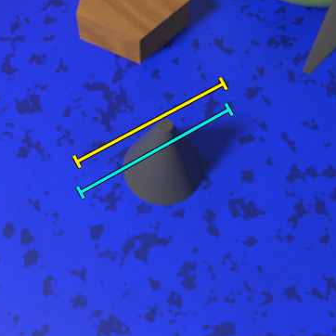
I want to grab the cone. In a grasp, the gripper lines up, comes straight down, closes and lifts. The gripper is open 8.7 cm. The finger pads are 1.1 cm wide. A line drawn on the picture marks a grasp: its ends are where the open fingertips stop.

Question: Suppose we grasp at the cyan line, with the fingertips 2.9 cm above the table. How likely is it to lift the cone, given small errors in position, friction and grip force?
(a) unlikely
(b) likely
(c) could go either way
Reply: b
